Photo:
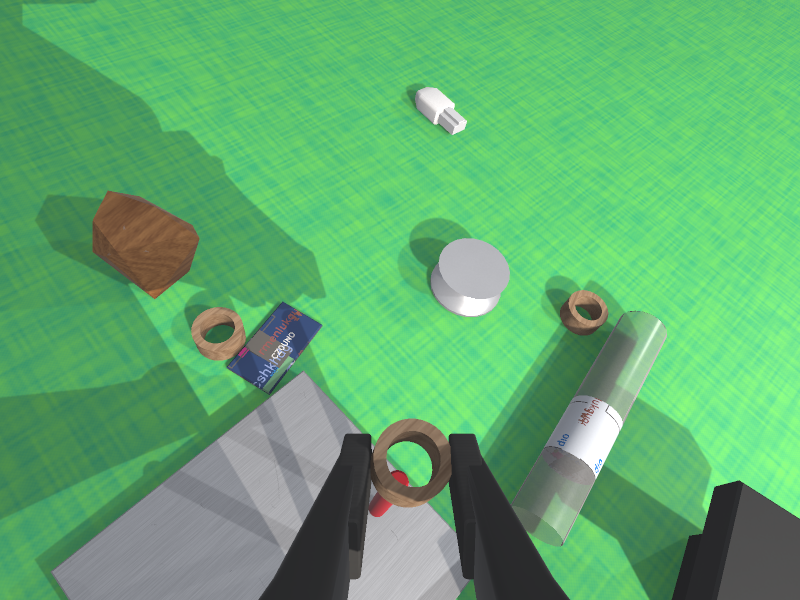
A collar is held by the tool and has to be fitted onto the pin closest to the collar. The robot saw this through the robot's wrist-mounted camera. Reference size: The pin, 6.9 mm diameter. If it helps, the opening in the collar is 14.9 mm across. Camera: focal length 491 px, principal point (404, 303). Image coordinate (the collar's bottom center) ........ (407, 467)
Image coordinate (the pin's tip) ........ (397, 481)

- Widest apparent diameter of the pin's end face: 19 px
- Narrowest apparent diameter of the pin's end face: 18 px
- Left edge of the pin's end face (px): (388, 481)
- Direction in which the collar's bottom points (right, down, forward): [-0.16, 0.50, 0.85]
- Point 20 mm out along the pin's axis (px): (409, 467)
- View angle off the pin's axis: 13 deg
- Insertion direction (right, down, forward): [-0.16, 0.50, 0.85]

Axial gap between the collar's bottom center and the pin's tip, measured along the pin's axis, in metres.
Can't tell exactly when looking along the axis: probably 0.0030 to 0.0190 m. A look from the side would settle it.
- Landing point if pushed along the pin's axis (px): (403, 472)
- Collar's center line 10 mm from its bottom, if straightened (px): (413, 459)

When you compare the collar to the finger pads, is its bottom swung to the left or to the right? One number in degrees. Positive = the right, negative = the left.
-9

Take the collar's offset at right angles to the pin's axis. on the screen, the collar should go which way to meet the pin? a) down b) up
a

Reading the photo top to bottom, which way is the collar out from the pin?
Toward the top

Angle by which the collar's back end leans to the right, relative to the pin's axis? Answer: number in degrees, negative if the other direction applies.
0

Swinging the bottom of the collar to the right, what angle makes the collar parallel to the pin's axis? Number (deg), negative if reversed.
0

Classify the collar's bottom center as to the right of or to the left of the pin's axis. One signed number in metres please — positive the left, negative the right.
-0.0016

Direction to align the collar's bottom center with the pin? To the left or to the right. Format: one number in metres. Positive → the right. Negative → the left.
-0.0016
